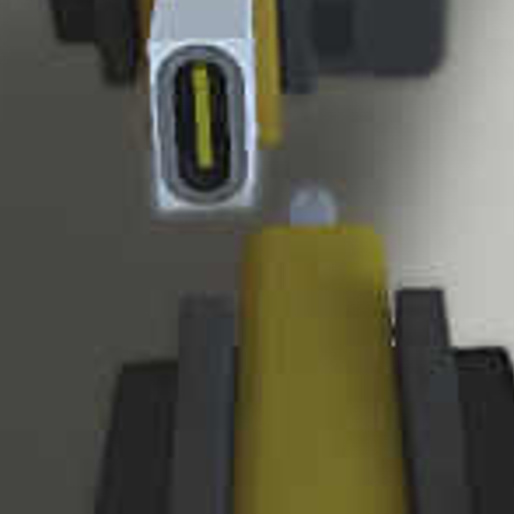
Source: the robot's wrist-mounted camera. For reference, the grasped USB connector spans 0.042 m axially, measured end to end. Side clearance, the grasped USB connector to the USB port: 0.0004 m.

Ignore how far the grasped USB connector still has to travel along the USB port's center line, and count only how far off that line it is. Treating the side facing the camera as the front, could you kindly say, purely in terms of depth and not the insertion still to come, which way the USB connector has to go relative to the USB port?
Toward the front
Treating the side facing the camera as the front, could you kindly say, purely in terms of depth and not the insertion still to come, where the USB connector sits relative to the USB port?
Behind it
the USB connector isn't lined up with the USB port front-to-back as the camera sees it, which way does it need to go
forward, toward the camera
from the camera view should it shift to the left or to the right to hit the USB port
to the left
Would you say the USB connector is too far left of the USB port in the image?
No
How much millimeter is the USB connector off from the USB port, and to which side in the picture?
7 mm to the right
